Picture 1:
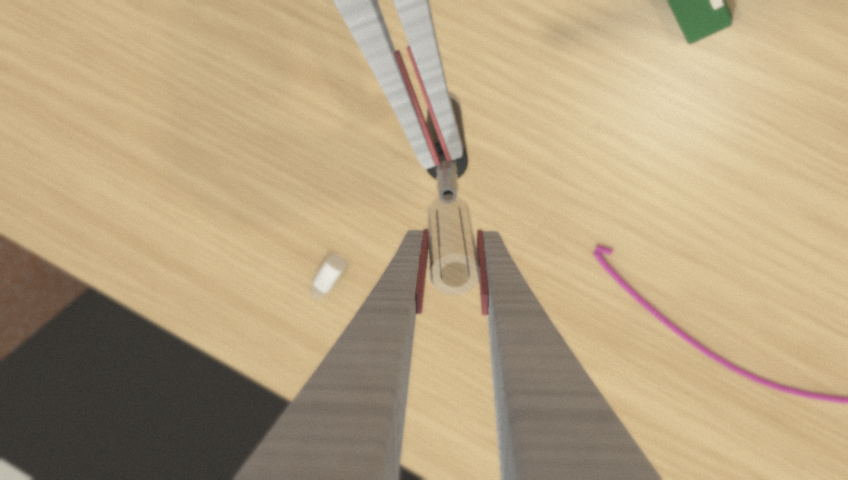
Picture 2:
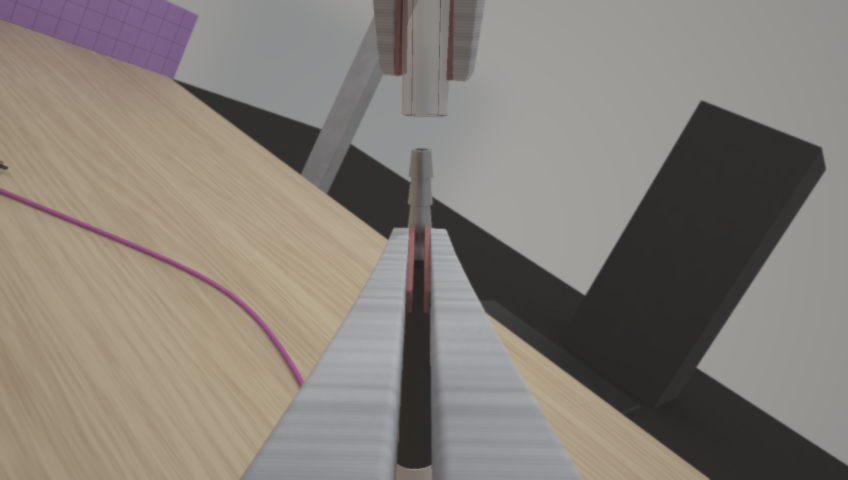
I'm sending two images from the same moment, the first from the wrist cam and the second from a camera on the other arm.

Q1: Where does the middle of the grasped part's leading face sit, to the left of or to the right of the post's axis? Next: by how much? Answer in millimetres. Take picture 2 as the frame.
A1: Right, 0.6 mm

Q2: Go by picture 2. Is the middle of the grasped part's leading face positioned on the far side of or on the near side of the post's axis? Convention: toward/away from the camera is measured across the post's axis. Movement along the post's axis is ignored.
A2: Far side

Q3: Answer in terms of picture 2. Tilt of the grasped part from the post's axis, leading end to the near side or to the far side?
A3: Near side

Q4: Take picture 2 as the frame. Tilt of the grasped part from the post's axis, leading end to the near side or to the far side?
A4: Near side
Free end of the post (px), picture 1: (447, 195)
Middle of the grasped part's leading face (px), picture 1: (448, 213)
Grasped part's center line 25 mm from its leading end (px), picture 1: (454, 266)
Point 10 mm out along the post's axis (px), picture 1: (448, 210)
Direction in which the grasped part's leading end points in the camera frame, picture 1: [-0.01, -0.49, 0.87]
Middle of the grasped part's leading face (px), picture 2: (424, 115)
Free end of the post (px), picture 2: (421, 149)
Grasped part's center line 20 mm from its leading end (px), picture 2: (426, 25)
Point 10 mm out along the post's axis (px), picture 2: (422, 106)
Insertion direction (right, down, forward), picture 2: [-0.02, 0.95, 0.31]
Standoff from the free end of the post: 7.7 mm
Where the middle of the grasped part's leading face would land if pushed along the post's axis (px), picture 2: (424, 148)
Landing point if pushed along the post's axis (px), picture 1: (447, 201)
